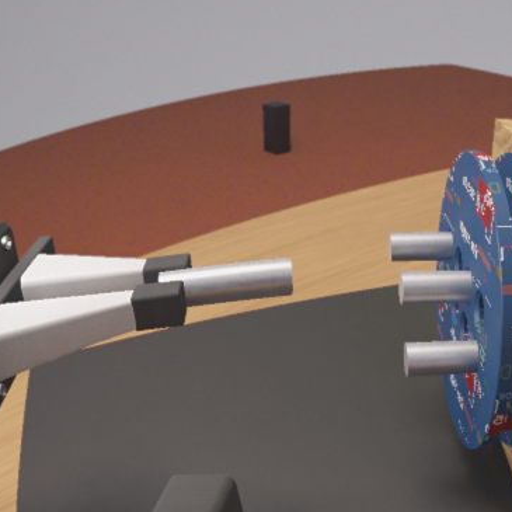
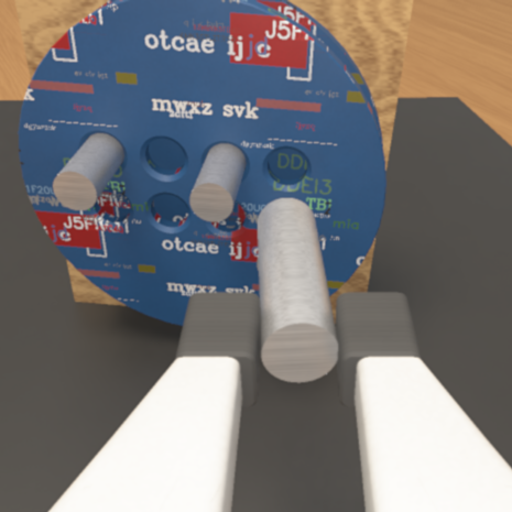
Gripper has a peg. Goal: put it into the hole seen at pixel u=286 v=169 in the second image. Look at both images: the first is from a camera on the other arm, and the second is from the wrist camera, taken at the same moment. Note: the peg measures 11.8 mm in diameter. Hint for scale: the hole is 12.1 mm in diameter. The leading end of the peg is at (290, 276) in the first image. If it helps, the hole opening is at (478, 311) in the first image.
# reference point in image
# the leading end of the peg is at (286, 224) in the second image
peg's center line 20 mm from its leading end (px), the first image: (226, 283)
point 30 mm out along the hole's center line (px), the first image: (390, 314)
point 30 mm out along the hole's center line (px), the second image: (278, 219)
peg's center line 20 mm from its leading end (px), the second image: (292, 278)
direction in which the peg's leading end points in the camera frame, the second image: [-0.07, -0.58, 0.81]
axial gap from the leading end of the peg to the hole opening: 62 mm
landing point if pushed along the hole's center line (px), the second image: (303, 113)
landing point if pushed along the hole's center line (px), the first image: (486, 269)

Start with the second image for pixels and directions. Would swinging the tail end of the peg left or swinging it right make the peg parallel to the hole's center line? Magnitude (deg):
7.2° left

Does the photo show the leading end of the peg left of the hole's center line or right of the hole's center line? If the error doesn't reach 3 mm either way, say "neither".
neither

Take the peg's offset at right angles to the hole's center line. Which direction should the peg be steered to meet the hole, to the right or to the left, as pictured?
It should be steered to the left.

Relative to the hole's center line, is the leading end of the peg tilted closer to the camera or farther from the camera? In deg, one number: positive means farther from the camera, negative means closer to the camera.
2.4

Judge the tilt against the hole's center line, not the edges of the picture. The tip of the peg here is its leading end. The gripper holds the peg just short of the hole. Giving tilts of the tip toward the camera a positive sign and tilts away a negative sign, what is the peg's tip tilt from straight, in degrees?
-2.4°

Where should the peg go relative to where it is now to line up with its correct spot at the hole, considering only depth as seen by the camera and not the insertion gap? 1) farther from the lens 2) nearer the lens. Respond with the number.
1
